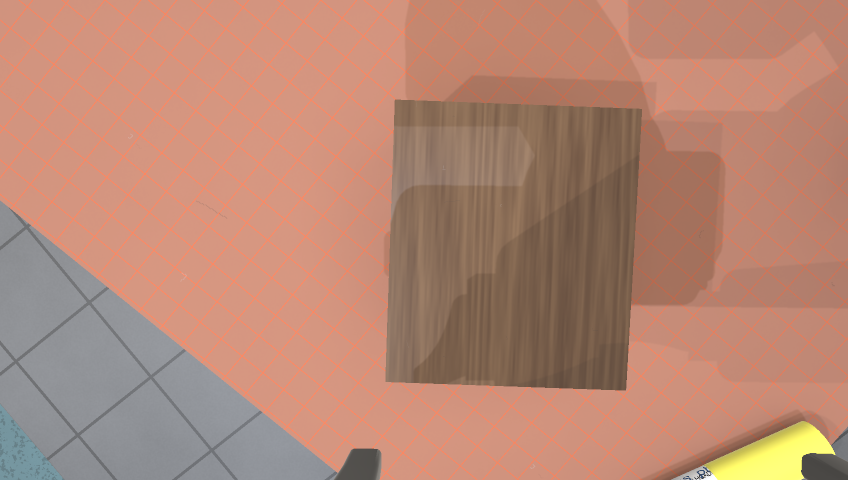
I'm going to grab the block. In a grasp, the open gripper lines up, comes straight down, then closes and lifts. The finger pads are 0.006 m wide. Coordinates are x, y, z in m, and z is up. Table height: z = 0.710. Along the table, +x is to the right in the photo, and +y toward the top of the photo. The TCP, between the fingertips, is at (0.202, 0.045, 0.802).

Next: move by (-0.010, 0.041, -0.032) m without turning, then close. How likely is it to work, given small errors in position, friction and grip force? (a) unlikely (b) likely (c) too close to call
c
